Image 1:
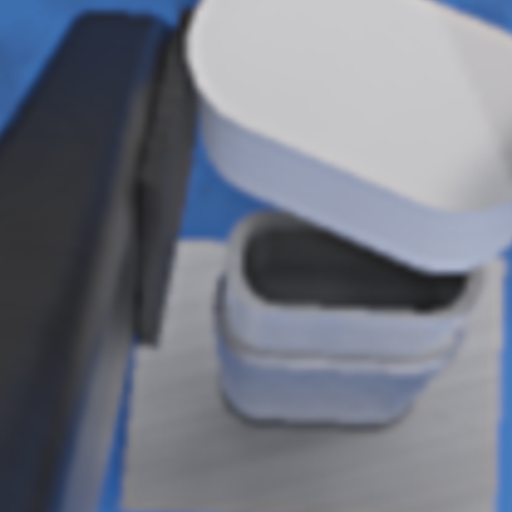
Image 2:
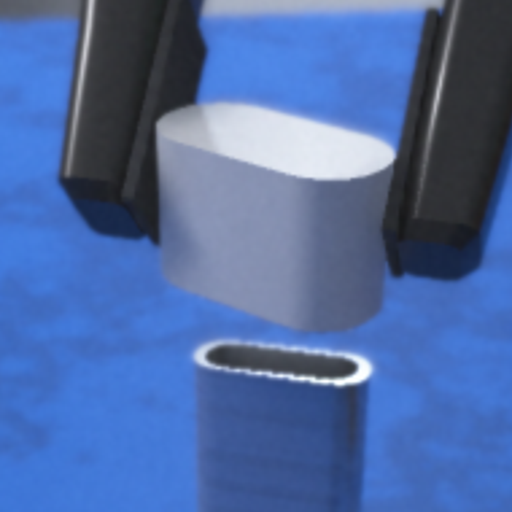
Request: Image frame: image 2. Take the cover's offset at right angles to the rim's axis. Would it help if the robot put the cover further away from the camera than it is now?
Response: Yes
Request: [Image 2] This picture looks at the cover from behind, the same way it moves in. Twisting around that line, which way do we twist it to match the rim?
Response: Counterclockwise.
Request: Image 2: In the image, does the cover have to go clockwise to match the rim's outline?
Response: No.
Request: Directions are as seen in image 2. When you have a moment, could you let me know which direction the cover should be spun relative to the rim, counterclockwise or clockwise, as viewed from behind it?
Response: Counterclockwise
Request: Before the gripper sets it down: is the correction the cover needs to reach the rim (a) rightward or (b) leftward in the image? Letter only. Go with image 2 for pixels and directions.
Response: a
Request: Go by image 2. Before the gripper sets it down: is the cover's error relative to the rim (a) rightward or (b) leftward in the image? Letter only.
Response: b
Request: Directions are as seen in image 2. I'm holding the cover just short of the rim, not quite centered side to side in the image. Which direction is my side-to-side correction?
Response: Rightward.
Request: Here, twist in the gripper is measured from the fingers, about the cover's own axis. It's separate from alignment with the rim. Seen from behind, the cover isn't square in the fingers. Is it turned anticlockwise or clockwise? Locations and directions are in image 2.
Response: clockwise
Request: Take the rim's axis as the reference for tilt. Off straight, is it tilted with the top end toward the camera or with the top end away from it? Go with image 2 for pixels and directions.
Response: Top toward
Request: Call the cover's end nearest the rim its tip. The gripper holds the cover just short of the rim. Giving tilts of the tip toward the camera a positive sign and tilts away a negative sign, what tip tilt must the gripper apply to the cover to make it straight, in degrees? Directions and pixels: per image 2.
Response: +5.4°
